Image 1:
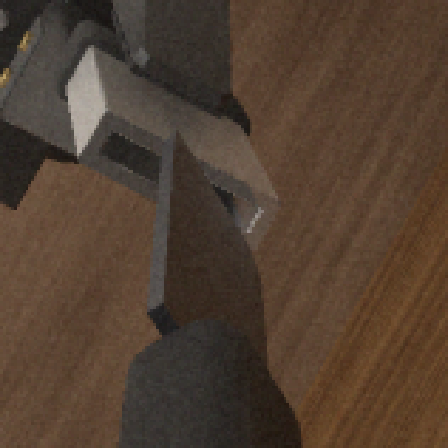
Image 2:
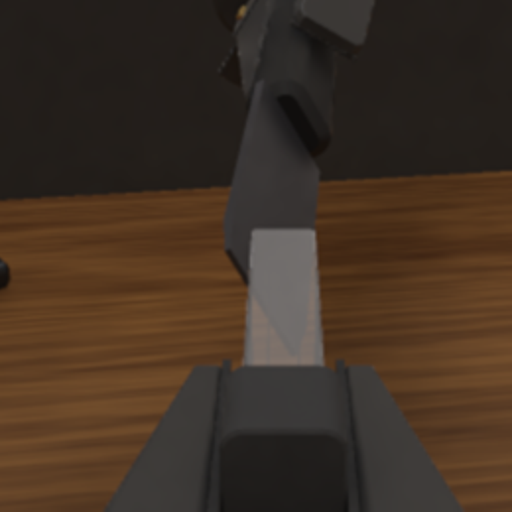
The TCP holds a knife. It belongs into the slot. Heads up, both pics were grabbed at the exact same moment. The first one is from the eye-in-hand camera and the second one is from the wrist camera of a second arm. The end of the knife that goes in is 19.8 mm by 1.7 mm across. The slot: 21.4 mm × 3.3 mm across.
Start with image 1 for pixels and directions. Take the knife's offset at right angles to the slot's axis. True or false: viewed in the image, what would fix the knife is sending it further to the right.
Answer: False
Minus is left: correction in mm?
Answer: -3.1 mm
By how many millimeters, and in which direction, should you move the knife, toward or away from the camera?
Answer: 0.8 mm away from the camera
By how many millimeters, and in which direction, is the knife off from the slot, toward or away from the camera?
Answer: 0.8 mm toward the camera
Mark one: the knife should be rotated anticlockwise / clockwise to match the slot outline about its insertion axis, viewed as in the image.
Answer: anticlockwise
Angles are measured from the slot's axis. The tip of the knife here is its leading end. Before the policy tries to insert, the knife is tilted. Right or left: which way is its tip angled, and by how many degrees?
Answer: Right, 6.2 degrees
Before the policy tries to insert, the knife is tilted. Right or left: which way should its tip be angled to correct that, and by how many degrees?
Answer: Left, 6.2 degrees
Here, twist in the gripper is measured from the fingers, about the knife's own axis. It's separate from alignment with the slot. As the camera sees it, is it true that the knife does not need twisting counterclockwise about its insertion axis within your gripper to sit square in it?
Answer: Yes
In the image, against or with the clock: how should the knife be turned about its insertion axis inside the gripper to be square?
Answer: with the clock
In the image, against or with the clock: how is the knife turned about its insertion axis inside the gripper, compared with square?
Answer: against the clock
